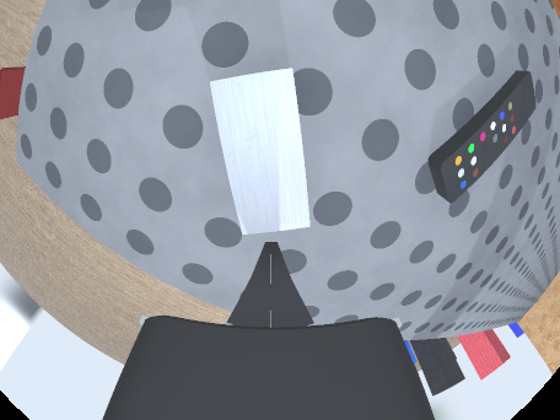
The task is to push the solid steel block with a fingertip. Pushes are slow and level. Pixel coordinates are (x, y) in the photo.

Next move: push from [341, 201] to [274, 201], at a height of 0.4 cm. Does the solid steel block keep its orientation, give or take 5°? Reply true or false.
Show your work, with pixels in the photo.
In the photo, it goes mostly left.
The center of mass is at [264, 155].
The push's line passes below the center of mass.
Pushing left, below the center of mass, turns it clockwise.
Answer: false
